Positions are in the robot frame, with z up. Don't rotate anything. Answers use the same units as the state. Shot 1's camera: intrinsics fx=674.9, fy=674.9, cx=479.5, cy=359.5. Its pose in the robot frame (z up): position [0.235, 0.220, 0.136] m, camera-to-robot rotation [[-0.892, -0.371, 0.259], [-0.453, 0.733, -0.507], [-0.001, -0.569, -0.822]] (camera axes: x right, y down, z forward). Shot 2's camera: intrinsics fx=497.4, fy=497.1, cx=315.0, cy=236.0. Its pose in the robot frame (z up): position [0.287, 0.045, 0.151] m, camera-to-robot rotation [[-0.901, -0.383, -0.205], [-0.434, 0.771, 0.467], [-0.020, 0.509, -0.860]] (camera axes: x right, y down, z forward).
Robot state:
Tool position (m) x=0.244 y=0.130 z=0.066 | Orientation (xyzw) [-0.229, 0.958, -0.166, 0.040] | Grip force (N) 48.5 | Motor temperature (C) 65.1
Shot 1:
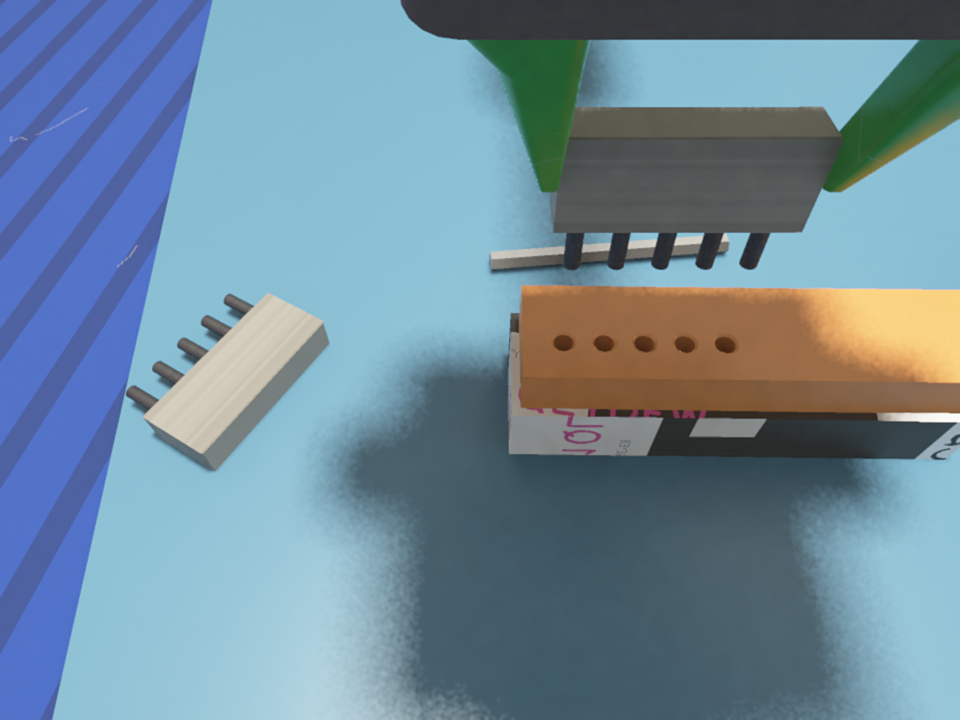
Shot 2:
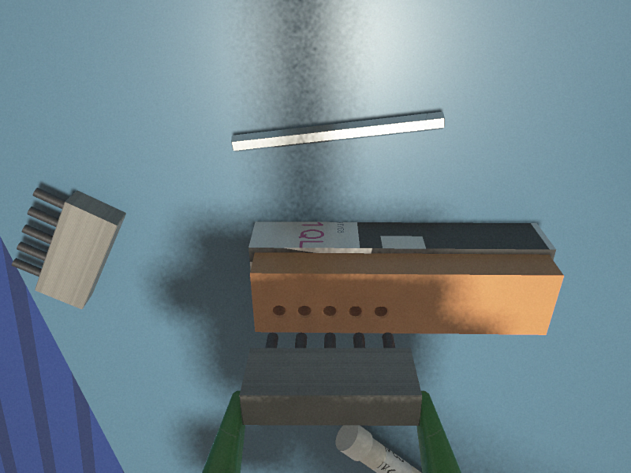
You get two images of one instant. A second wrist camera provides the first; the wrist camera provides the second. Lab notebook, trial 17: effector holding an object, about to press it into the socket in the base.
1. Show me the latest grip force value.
48.5 N
